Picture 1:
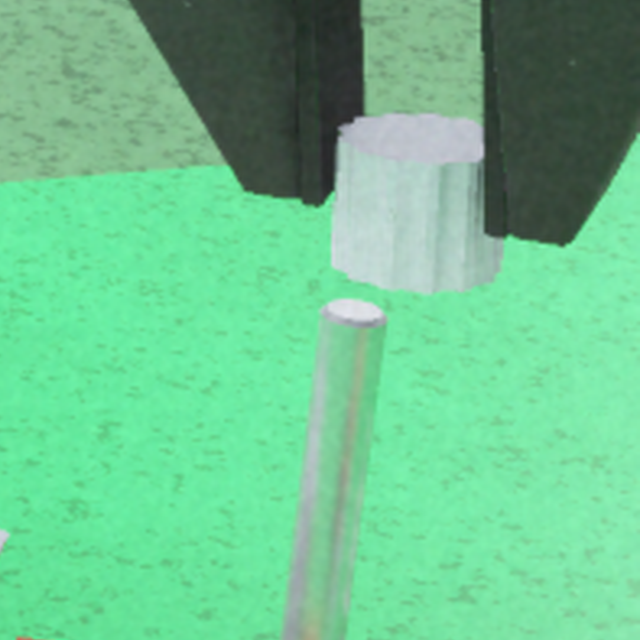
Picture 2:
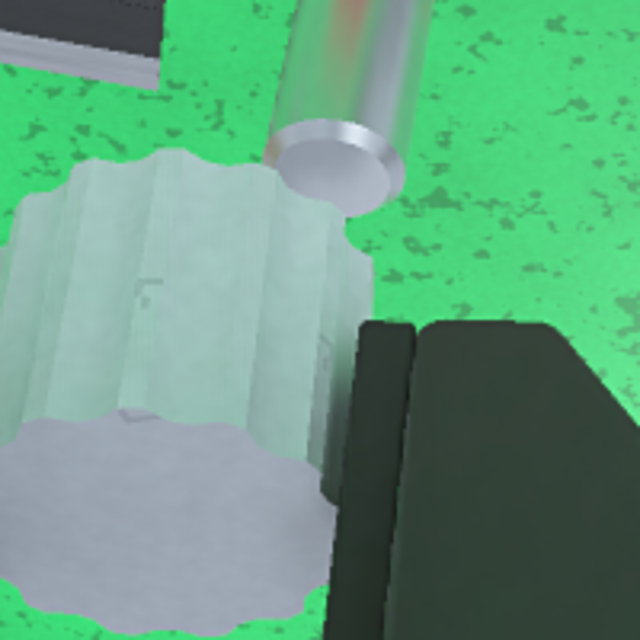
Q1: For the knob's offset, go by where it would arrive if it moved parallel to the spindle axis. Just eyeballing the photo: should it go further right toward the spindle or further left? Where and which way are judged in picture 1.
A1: It should go further left.
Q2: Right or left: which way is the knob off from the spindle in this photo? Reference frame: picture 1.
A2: It's off to the right.
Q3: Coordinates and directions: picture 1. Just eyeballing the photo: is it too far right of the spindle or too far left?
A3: It's too far right.
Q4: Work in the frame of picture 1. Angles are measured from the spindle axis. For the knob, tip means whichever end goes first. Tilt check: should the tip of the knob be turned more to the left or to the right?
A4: left
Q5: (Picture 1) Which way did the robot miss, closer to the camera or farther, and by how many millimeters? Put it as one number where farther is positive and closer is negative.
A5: -1.5 mm
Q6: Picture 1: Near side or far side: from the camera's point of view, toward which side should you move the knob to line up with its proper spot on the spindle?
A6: Far side
